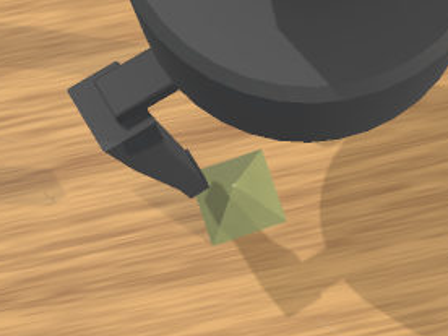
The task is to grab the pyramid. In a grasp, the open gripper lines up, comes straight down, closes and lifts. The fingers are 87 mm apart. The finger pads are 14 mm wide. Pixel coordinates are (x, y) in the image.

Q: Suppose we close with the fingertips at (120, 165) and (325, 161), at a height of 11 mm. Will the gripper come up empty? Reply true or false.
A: true
